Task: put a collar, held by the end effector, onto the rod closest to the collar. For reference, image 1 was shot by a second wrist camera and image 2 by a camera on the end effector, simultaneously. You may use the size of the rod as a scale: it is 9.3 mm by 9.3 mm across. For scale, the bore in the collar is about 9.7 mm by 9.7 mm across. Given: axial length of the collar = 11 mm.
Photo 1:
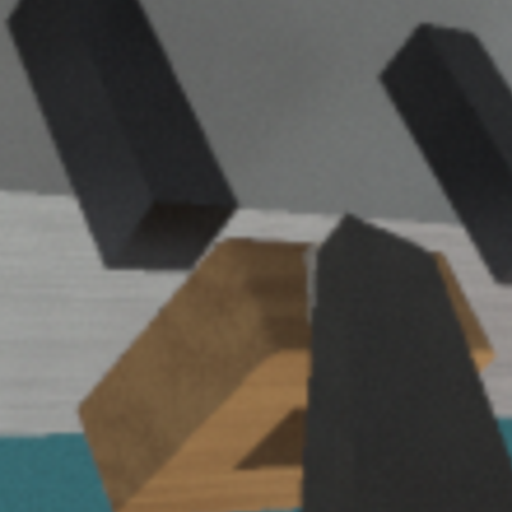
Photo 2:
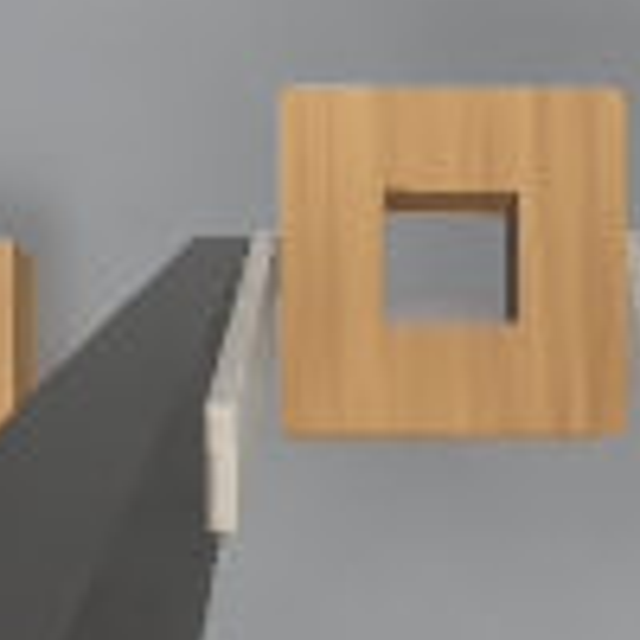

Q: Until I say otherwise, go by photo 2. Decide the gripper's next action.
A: Shift the collar 5.2 mm toward the bottom of the picture. Then slide it straight on.
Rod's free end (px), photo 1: (172, 238)
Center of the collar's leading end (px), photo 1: (260, 331)
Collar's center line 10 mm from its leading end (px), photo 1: (302, 428)
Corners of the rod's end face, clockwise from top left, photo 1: (154, 200), (240, 207), (189, 273), (105, 269)
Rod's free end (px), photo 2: (439, 352)
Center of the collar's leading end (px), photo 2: (443, 274)
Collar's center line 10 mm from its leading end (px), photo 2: (450, 258)
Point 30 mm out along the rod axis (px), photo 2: (448, 317)
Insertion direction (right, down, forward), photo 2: [-0.02, 0.12, 0.99]
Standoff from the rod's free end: 10.0 mm
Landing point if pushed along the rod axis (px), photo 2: (440, 288)
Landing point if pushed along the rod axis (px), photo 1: (218, 242)
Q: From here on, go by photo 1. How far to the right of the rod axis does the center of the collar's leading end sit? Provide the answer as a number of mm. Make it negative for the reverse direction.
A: 3.6
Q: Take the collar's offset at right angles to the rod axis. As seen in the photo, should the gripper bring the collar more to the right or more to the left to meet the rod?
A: It should bring it more to the left.
